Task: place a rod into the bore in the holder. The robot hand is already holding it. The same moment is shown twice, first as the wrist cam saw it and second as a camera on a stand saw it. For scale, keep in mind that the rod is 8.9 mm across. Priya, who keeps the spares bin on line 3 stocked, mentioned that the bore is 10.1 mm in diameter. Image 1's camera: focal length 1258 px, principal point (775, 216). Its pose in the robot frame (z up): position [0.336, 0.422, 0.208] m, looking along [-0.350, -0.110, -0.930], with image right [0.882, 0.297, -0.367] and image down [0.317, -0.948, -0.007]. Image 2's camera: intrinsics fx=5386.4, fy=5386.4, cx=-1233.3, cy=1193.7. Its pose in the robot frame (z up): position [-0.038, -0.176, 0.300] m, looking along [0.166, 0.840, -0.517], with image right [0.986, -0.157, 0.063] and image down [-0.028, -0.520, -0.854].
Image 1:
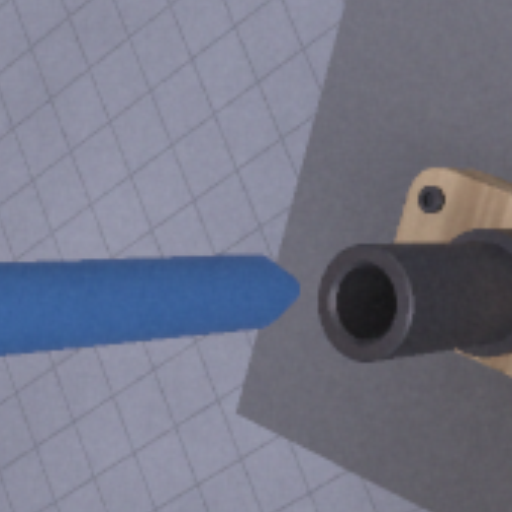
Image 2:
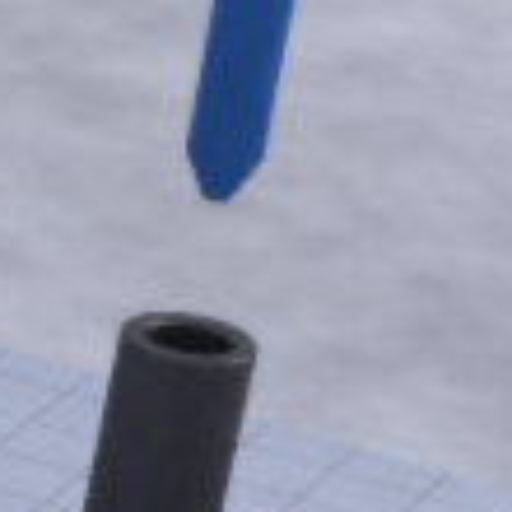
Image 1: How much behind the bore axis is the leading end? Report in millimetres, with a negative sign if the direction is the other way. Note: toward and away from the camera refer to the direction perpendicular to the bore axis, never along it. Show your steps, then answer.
Image 1: leading end at (289, 289), bore at (362, 303)
Image 2: leading end at (216, 196), bore at (189, 336)
Let g be the gap along the axis, d the offset away from image 1's camera, and s the offset downward in image 1
s ≈ -2.5 mm
In image 1 it looks 8.3 mm out along the axis: 0.64 g + 0.77 d + 0.01 s = 8.3
In image 2 it looks 16.0 mm out along the axis: 0.94 g - 0.26 d - 0.23 s = 16.0
Solving: g = 15.8 mm, d = -2.3 mm
Answer: -2.3
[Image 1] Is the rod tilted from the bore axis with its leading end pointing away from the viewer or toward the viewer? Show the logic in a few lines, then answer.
Leading end at (289, 289)
30 mm back along its center line: (65, 304)
If it were straight, that would be at (71, 303)
The difference has a component of 6.9 px away from the viewer
At about 7.24 px/mm, that's 6.9 / 7.24 = 1.0 mm
Its tail end leans asin(1.0 / 30) = 2° that way, so its leading end points toward the viewer
Answer: Toward
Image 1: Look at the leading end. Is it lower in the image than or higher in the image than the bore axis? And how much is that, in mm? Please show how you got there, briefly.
Leading end at (289, 289), bore at (362, 303)
Gap along the axis ≈ 15.8 mm
Pushed straight in, it lands at (375, 283)
Its miss has a component of 18.5 px toward the top of the picture
Scale that way ≈ 7.51 px/mm
Offset = 18.5 / 7.51 = 2.5 mm
Answer: 2.5 mm higher
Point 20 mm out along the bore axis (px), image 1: (250, 312)
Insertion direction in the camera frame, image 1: [0.37, 0.01, 0.93]
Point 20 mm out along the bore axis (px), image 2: (224, 172)
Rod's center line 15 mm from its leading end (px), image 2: (240, 72)
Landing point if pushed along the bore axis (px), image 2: (188, 325)
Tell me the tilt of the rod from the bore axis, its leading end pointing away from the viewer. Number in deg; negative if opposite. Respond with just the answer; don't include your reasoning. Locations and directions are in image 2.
1
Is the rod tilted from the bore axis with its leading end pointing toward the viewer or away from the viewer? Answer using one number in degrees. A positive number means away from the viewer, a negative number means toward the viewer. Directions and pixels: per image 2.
1
